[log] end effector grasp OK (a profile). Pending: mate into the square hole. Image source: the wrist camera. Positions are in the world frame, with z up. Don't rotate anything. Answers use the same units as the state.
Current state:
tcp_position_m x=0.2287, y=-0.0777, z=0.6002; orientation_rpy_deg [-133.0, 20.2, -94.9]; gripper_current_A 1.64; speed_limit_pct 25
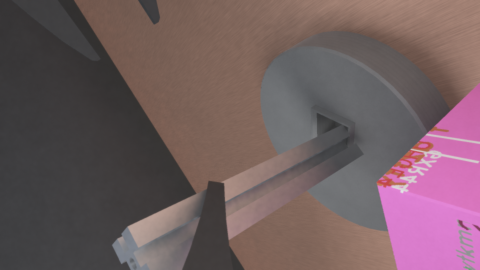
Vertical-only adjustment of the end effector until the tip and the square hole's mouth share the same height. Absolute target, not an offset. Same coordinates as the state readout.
x=0.2287, y=-0.0777, z=0.5955

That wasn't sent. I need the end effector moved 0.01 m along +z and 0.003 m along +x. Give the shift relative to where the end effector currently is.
x=0.0030, y=0.0000, z=0.0100
